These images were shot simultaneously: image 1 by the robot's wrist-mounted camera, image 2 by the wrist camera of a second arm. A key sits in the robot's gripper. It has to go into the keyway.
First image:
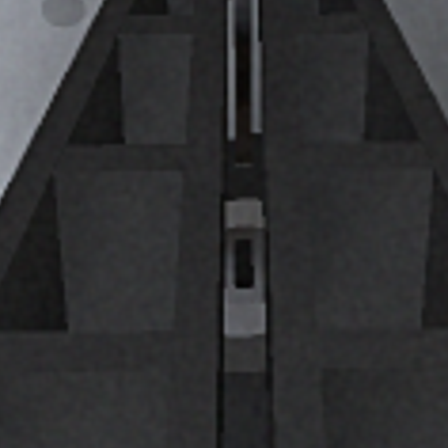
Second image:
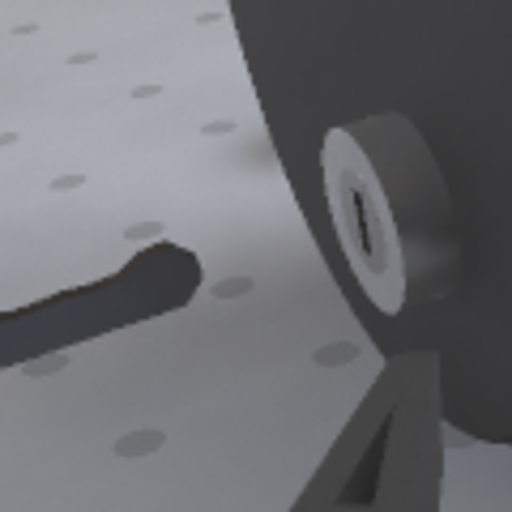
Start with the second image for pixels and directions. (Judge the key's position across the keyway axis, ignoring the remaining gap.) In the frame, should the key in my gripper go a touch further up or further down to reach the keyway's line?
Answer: down
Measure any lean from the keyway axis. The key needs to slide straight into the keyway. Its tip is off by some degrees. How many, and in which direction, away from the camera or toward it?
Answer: 4 degrees, toward the camera.
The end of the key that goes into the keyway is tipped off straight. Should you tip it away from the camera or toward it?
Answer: away
